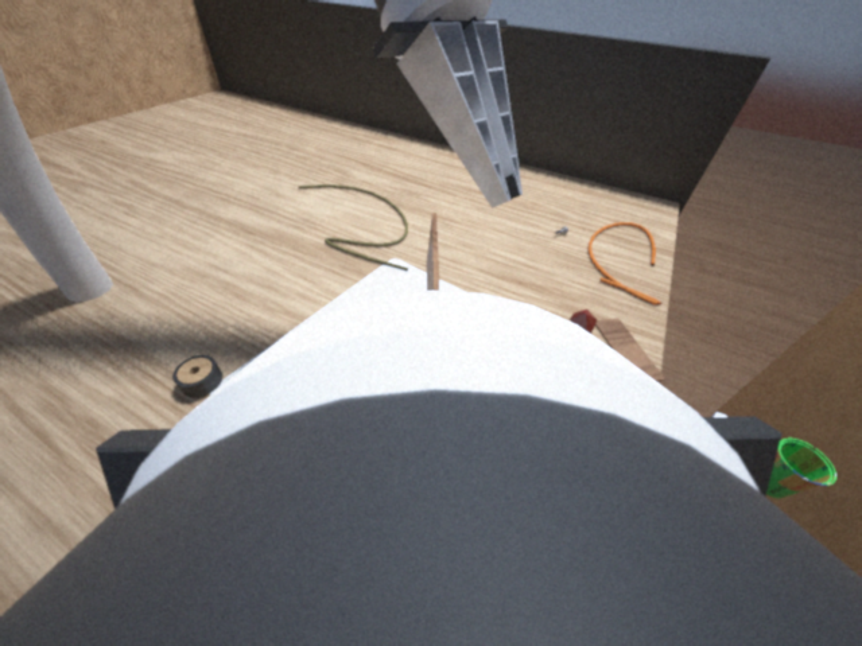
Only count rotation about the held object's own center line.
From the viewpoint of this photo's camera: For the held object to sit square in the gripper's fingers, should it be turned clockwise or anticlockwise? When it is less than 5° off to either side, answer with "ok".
anticlockwise
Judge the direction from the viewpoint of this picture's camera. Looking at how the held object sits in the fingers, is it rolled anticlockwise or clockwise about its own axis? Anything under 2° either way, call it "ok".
clockwise
